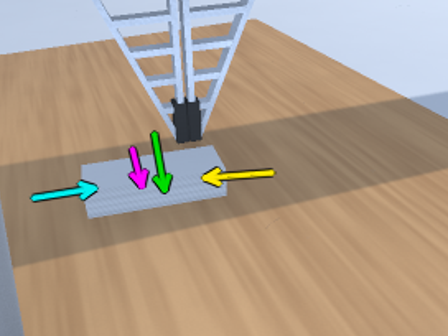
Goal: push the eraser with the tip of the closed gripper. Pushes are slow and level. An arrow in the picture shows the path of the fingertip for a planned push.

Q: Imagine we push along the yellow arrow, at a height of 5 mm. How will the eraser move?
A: It slides along with almost no turn.
